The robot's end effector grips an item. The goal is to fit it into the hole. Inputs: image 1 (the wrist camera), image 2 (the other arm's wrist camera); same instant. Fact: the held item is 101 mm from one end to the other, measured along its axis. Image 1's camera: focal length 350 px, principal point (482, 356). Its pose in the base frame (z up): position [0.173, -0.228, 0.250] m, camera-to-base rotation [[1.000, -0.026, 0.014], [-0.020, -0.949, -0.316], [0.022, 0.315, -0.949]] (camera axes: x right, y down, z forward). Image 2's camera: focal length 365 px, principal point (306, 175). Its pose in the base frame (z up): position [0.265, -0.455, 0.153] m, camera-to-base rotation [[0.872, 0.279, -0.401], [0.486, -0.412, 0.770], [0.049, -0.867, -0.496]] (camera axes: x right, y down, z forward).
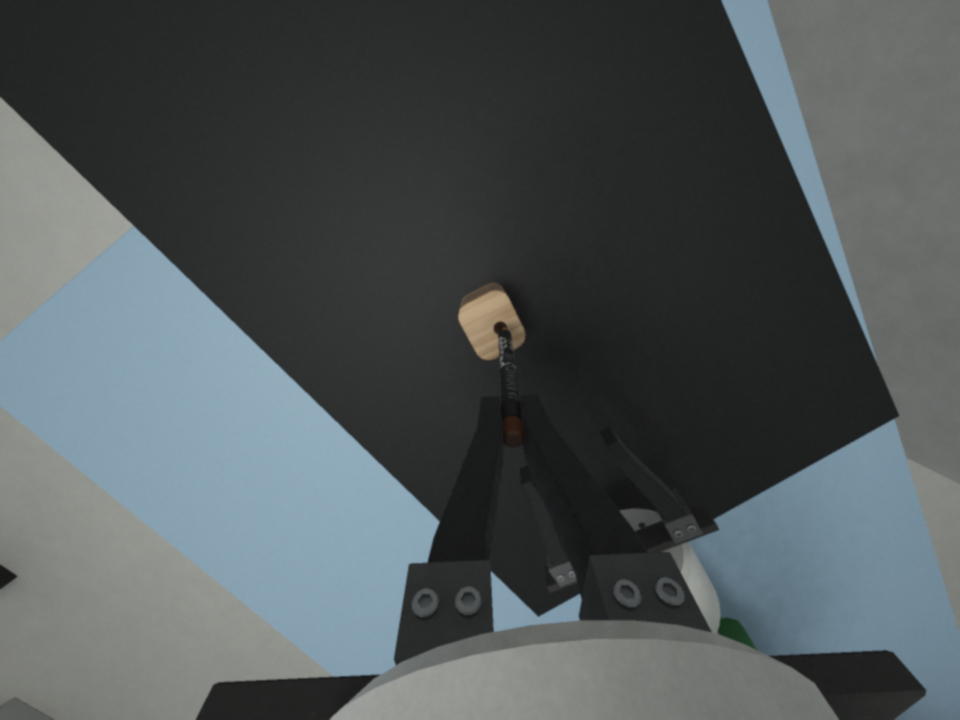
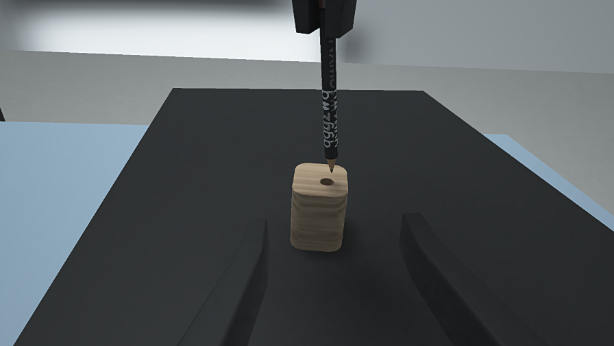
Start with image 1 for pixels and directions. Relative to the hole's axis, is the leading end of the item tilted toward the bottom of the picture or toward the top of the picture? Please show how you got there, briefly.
Leading end at (504, 327)
50 mm back along its center line: (507, 368)
If it were straight, that would be at (513, 353)
The difference has a component of 14.9 px toward the bottom of the picture
At about 2.04 px/mm, that's 14.9 / 2.04 = 7.3 mm
Its tail end leans asin(7.3 / 50) = 8° that way, so its leading end points toward the top of the picture
Answer: Up
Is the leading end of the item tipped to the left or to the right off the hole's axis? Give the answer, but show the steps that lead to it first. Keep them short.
Leading end at (504, 327)
50 mm back along its center line: (507, 368)
If it were straight, that would be at (513, 353)
The difference has a component of 5.0 px to the left
At about 2.16 px/mm, that's 5.0 / 2.16 = 2.3 mm
Its tail end leans asin(2.3 / 50) = 3° that way, so its leading end points to the right
Answer: Right
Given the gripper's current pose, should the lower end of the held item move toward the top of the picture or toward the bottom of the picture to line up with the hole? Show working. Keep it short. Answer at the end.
Leading end at (504, 327), hole at (500, 328)
Gap along the axis ≈ 6.1 mm
Pushed straight in, it lands at (503, 325)
Its miss has a component of 2.9 px toward the top of the picture
Scale that way ≈ 1.6 px/mm
Offset = 2.9 / 1.6 = 1.8 mm
Answer: Down
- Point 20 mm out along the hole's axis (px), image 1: (502, 337)
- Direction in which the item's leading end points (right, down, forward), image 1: [0.02, -0.45, 0.89]
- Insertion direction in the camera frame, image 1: [-0.02, -0.32, 0.95]
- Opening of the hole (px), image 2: (326, 181)
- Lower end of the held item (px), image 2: (331, 172)
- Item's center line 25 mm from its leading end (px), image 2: (330, 135)
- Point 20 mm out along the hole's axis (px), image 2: (329, 151)
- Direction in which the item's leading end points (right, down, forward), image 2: [0.06, 0.81, 0.58]
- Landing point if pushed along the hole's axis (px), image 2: (330, 181)
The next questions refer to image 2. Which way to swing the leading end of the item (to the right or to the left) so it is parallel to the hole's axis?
Left
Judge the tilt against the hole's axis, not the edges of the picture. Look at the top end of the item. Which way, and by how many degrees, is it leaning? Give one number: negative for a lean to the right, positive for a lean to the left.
+6°
